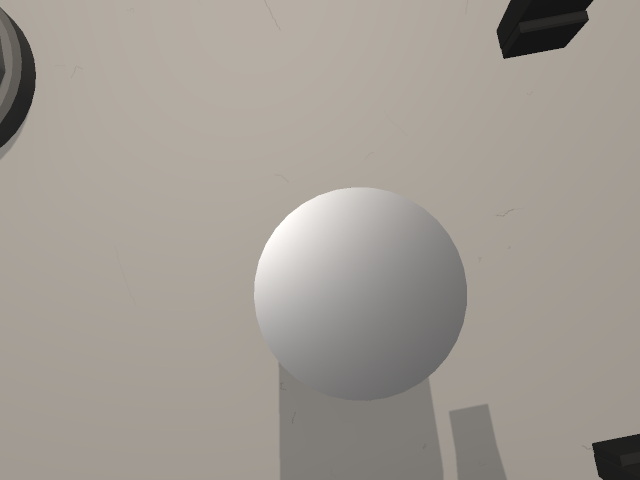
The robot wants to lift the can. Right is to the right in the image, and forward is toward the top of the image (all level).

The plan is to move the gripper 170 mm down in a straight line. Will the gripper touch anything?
Yes.
